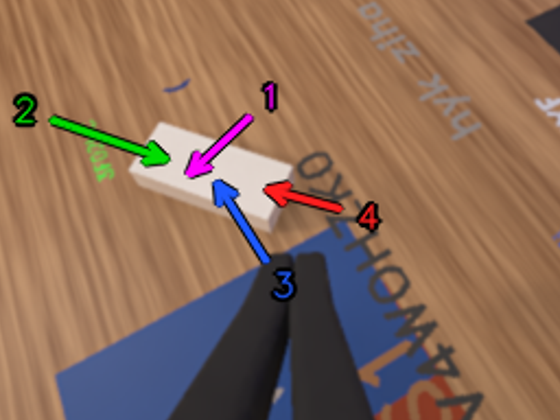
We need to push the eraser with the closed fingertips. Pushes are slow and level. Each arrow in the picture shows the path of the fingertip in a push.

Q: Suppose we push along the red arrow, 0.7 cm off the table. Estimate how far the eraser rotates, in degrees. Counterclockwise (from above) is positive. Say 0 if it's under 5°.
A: 0
